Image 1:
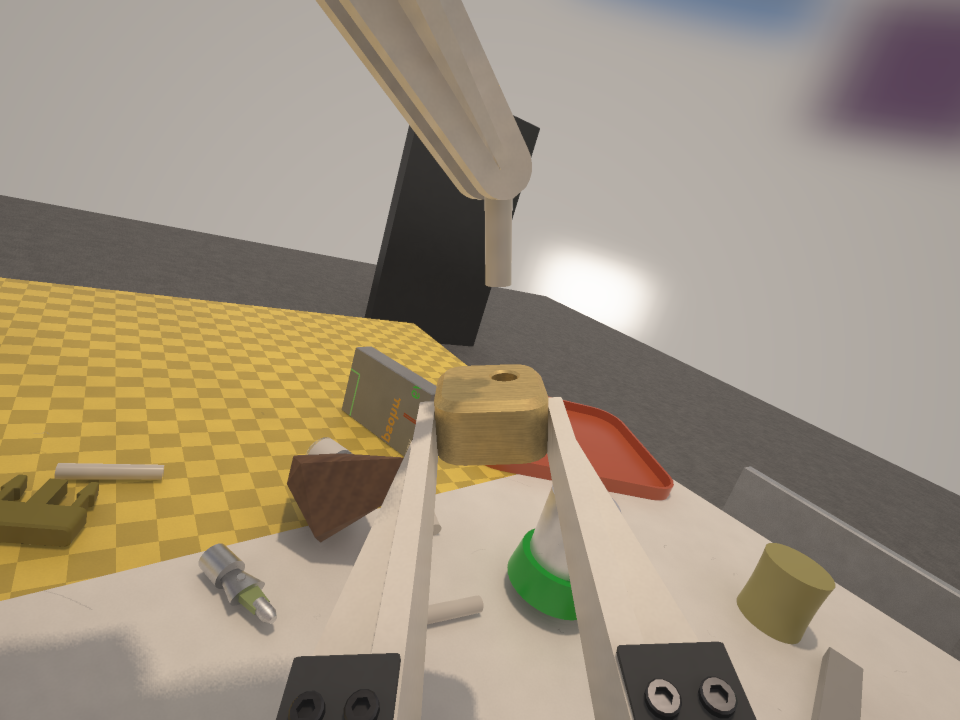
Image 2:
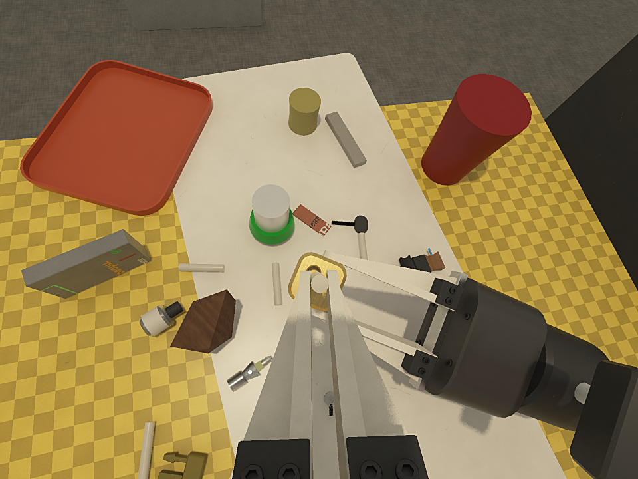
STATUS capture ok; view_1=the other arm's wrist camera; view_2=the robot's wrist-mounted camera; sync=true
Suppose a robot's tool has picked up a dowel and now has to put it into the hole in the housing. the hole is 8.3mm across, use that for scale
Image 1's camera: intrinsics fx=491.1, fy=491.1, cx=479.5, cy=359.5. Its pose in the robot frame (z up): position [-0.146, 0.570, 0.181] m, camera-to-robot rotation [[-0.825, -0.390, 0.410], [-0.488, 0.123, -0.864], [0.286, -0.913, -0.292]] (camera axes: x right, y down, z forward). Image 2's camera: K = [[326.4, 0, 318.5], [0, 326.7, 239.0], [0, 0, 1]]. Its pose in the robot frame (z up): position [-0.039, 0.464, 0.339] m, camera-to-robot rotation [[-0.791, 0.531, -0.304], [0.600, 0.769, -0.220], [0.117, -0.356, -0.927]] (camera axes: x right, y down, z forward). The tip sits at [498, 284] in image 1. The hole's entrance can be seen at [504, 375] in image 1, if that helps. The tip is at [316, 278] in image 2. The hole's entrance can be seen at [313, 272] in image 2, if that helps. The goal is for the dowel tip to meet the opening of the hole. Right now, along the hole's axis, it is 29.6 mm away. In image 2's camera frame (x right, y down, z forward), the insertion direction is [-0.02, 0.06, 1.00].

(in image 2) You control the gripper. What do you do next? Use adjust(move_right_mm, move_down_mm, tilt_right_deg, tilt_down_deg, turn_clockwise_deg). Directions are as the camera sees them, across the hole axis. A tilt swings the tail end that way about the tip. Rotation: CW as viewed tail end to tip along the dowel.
adjust(-1.3, -2.1, -1, 1, 0)
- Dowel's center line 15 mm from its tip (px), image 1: [498, 232]
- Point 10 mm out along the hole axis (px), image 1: [503, 345]
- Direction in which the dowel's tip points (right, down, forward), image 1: [0.01, 0.94, 0.35]
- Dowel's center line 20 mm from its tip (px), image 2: [317, 280]
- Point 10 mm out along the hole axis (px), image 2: [313, 273]
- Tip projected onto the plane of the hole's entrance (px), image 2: [315, 275]
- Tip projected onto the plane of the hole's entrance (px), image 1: [500, 377]

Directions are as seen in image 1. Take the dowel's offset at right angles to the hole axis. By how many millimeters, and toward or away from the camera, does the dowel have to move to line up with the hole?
2.0 mm away from the camera.
